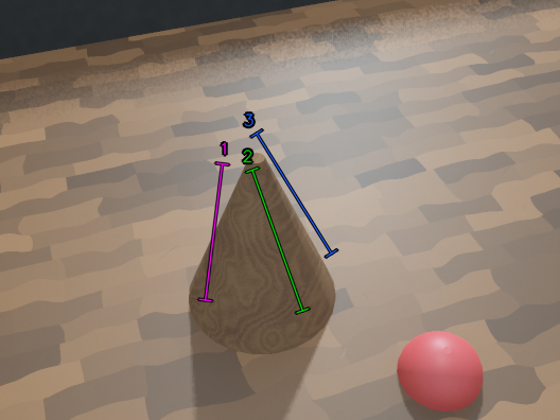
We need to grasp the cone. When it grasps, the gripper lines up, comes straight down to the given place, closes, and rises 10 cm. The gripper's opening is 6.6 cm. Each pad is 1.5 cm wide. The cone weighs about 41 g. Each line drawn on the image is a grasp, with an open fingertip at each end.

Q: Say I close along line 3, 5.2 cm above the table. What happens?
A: It slips out as the fingers close.
